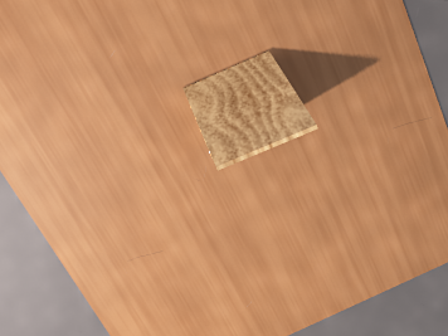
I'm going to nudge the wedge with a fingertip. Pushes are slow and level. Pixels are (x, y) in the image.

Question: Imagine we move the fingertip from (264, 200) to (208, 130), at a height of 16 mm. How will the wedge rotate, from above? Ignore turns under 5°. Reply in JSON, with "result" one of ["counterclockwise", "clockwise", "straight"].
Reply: {"result": "clockwise"}
